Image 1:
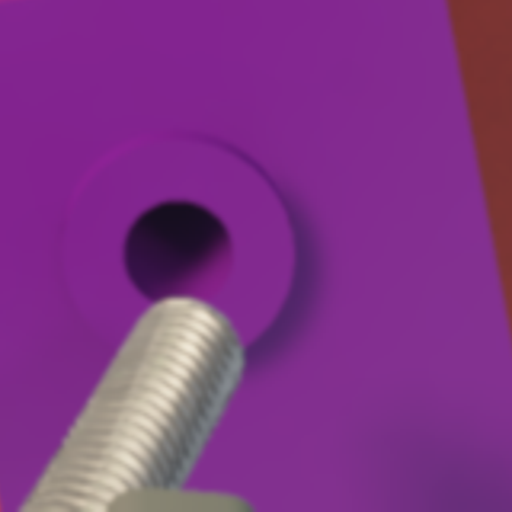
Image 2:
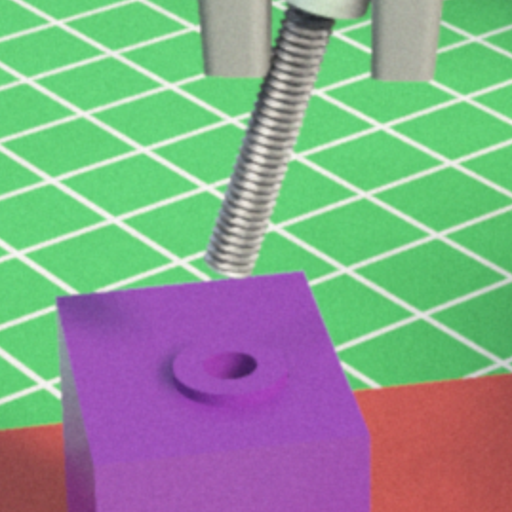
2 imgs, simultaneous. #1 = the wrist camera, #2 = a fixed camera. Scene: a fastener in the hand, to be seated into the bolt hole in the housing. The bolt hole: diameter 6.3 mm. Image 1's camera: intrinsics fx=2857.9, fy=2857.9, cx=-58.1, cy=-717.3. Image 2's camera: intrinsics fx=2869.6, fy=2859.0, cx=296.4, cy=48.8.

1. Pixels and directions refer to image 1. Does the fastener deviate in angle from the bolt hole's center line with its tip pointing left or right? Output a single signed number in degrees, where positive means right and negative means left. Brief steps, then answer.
Tip at (189, 350)
10 mm back along its center line: (135, 443)
If it were straight, that would be at (200, 438)
The difference has a component of 64.7 px left
At about 20.53 px/mm, that's 64.7 / 20.53 = 3.2 mm
Its back end leans asin(3.2 / 10) = 19° that way, so its tip points right
=> +19

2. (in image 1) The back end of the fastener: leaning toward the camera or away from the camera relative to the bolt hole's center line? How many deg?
away, 1°
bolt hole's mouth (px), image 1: (178, 254)
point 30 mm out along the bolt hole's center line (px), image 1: (208, 508)
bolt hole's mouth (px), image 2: (230, 365)
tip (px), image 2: (227, 266)
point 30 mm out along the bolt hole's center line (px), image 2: (222, 129)
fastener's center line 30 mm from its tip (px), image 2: (306, 28)
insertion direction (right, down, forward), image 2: [0.02, 0.91, 0.40]
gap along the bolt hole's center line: 12.8 mm
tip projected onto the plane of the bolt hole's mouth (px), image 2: (230, 365)
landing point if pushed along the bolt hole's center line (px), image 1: (178, 254)
